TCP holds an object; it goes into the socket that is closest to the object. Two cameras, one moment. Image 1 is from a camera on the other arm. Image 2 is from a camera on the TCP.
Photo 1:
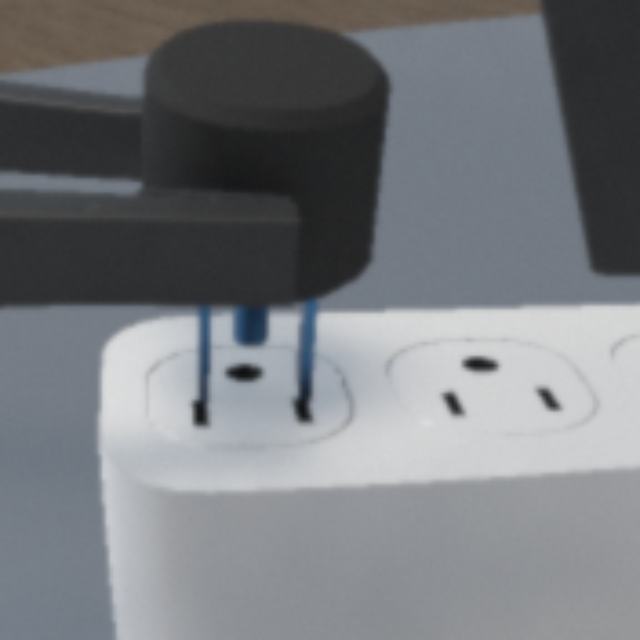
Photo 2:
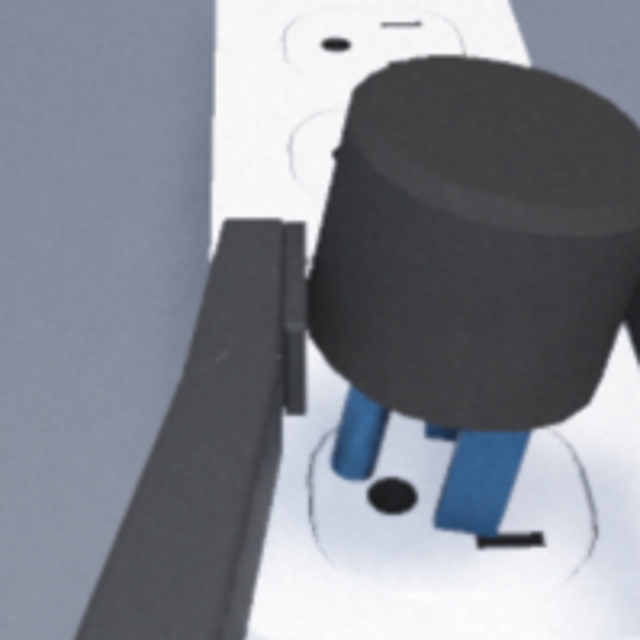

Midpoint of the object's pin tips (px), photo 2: x=408, y=476
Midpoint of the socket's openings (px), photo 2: x=449, y=494
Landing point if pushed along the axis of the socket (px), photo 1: x=252, y=378
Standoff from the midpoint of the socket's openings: 1.7 mm
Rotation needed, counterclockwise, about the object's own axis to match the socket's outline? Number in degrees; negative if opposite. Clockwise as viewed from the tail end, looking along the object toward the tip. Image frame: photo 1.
3
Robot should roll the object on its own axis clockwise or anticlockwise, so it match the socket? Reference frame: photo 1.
anticlockwise
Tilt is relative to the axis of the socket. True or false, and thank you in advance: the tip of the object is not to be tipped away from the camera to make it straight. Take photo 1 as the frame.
True
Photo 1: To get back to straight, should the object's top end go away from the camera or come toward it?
Away
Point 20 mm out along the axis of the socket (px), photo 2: x=459, y=340
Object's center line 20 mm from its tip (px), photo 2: x=453, y=322
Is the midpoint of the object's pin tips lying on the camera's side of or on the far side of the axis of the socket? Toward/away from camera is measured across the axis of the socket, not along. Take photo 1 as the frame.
Far side
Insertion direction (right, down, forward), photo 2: [0.00, 0.88, 0.48]
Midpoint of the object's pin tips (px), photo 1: x=252, y=366
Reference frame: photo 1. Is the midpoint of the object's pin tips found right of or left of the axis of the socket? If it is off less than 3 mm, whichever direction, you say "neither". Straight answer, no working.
neither
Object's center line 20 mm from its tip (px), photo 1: x=257, y=231
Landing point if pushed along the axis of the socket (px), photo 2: x=407, y=489
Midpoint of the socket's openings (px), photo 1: x=248, y=393
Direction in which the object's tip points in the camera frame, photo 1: [-0.18, 0.86, 0.47]
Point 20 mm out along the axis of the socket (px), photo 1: x=249, y=244
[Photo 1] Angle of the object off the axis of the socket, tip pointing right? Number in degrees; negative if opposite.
-2
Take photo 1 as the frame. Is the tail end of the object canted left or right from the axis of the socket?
Right
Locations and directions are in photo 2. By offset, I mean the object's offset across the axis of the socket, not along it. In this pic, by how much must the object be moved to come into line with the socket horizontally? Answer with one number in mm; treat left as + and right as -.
-4.3 mm
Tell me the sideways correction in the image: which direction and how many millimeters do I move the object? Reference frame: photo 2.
Right, 4.3 mm
